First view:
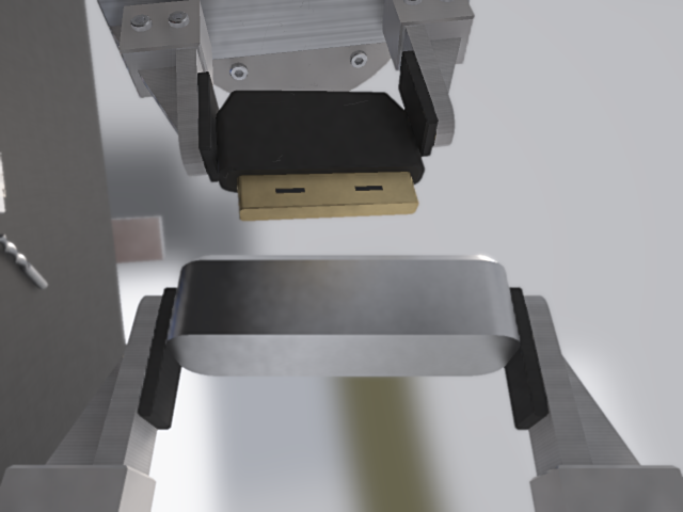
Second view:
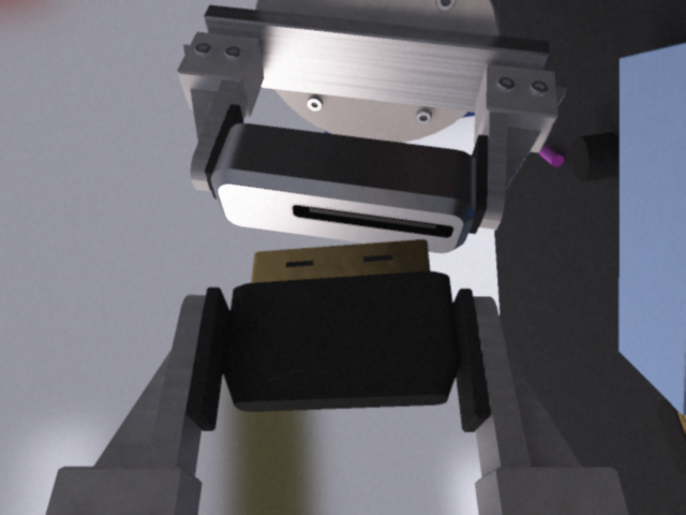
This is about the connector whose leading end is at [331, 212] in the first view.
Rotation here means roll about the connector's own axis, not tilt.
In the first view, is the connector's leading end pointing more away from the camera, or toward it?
toward
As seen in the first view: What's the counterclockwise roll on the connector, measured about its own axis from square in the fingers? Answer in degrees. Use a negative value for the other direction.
-8
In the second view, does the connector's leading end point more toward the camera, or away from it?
away
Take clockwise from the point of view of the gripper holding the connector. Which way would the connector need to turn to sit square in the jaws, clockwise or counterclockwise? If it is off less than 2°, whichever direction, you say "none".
clockwise
